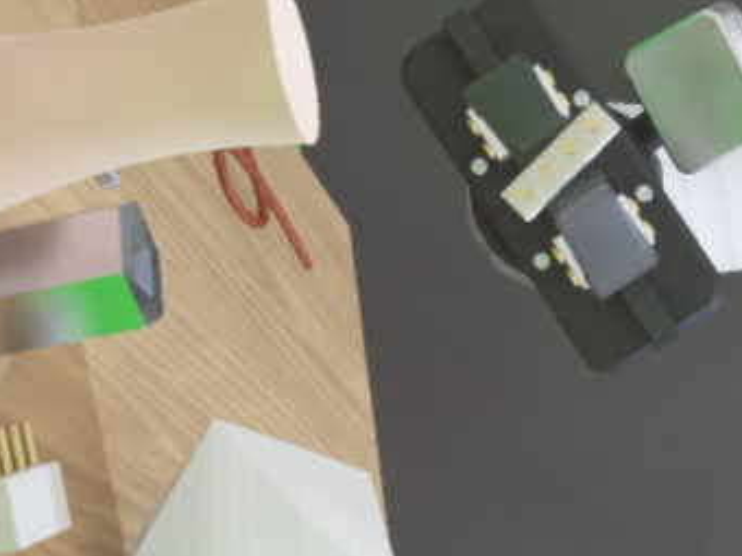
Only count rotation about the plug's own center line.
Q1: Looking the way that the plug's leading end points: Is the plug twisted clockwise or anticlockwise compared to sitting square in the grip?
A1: clockwise
